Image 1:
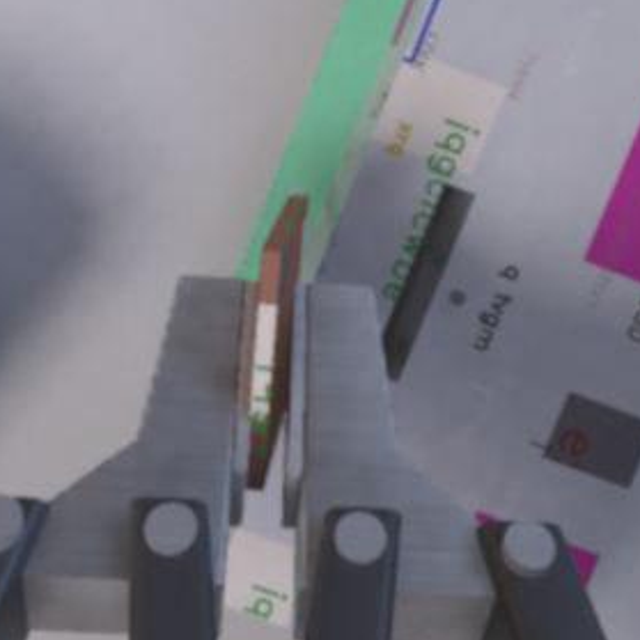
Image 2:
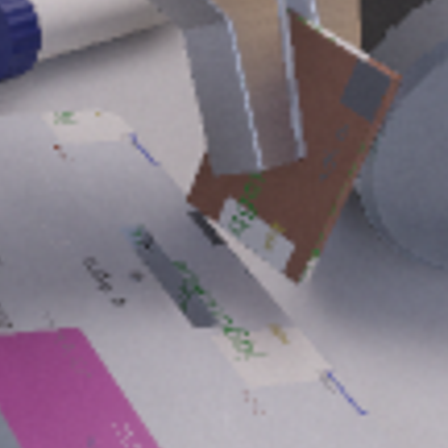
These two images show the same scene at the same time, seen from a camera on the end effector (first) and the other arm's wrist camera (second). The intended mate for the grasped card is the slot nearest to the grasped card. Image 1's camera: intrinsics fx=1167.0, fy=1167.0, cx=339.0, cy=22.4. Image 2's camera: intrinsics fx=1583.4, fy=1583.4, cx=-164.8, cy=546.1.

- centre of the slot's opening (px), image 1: [421, 283]
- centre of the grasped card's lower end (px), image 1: [293, 284]
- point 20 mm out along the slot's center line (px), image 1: [444, 340]
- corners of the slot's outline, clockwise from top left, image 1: [444, 182], [476, 194], [397, 383], [366, 372]
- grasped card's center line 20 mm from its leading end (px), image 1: [275, 333]
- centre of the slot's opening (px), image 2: [167, 274]
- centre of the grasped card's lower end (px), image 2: [244, 241]
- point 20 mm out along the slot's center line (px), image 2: [202, 148]
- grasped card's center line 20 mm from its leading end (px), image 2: [297, 118]
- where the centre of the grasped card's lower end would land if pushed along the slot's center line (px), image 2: [243, 245]
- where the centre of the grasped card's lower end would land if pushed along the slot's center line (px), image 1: [293, 282]

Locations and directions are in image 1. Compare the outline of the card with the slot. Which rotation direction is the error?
Counterclockwise

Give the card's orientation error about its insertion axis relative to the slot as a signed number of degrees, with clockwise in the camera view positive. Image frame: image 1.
-17.3°

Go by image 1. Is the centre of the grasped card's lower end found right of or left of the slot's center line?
left

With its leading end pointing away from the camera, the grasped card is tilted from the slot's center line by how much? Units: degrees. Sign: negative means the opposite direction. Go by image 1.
+4.0

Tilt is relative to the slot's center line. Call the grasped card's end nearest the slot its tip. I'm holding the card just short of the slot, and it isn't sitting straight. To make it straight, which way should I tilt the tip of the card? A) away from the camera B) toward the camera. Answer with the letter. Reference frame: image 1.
B

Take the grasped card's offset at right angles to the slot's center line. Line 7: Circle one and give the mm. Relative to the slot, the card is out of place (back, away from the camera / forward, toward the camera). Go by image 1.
Forward, toward the camera, 4 mm

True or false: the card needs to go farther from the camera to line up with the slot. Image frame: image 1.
True

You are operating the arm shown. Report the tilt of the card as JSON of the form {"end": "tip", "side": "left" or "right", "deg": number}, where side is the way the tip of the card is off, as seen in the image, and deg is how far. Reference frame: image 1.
{"end": "tip", "side": "right", "deg": 5.7}

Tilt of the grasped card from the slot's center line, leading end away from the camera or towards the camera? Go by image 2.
towards

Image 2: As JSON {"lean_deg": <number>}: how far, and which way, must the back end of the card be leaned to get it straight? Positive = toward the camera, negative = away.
{"lean_deg": 4.0}

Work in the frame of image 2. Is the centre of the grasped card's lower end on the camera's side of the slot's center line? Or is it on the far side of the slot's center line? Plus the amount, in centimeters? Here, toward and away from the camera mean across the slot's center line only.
1.3 cm to the far side

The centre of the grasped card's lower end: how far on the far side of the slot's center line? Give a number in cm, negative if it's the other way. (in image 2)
+1.3
